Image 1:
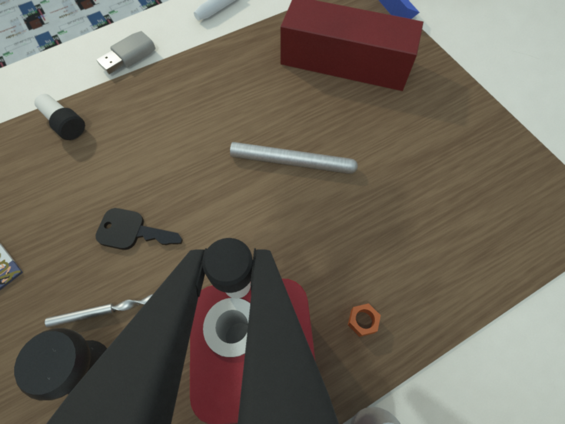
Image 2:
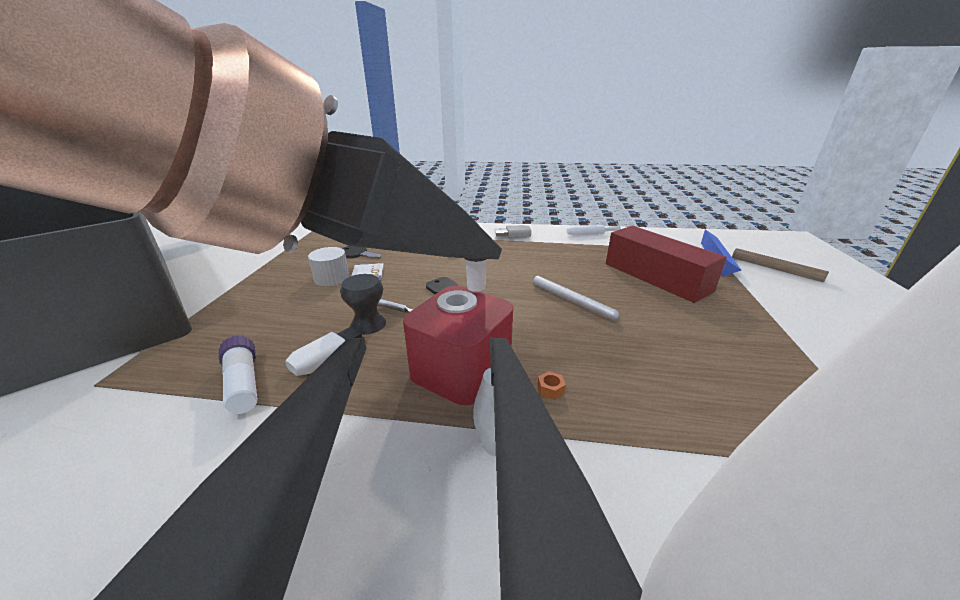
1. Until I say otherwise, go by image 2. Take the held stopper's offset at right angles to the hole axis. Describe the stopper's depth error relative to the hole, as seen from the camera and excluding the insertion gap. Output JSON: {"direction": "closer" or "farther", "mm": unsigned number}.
{"direction": "farther", "mm": 11}
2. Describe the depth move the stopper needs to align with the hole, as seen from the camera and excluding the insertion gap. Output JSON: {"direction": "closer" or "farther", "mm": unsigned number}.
{"direction": "closer", "mm": 11}
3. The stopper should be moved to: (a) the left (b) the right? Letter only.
a
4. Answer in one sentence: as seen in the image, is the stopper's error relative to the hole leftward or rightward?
Its error is rightward.
